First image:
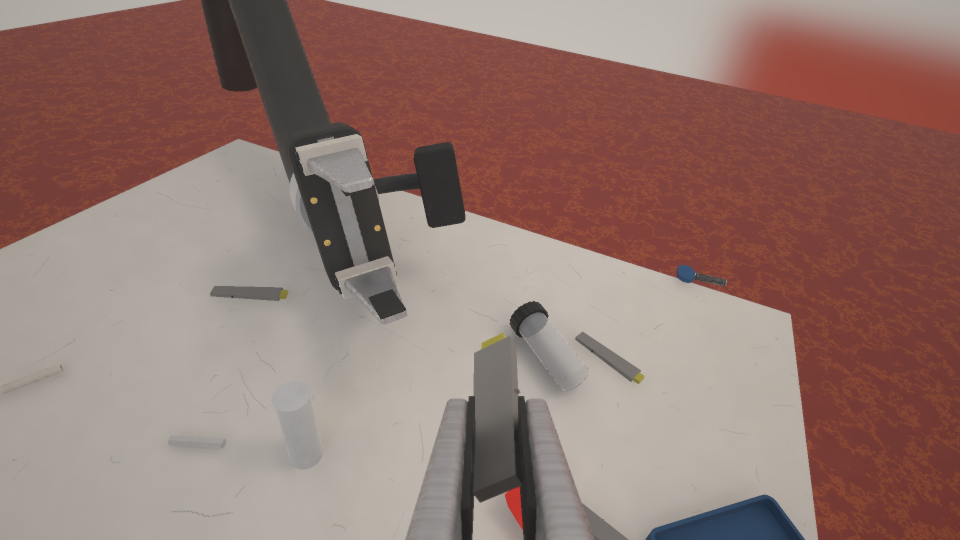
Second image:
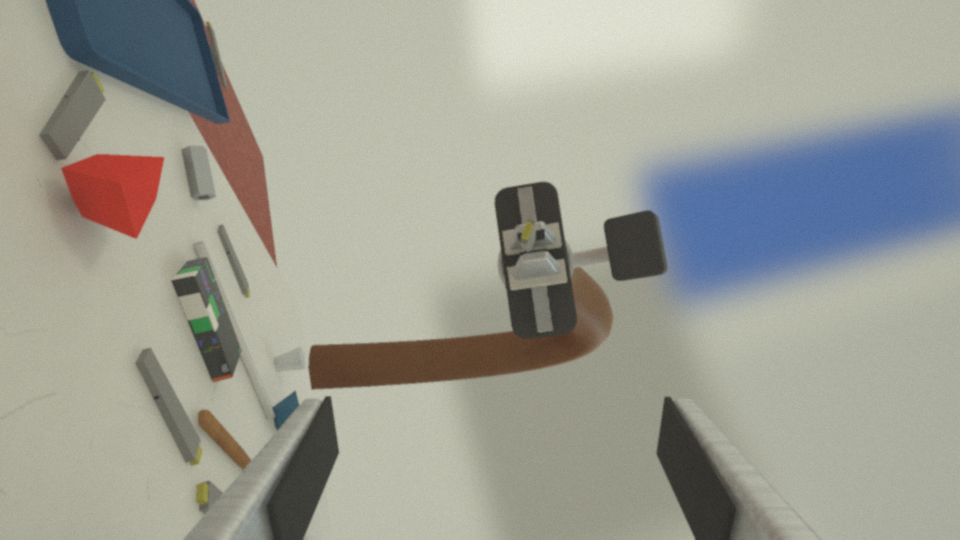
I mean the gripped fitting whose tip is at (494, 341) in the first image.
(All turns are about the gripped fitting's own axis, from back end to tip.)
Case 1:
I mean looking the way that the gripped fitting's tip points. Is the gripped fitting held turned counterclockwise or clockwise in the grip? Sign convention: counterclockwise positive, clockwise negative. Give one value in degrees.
29
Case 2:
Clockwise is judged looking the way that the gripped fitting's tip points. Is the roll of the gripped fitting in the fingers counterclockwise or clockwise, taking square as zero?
Counterclockwise
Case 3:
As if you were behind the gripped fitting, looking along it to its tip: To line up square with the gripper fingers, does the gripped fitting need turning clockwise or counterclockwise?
Clockwise
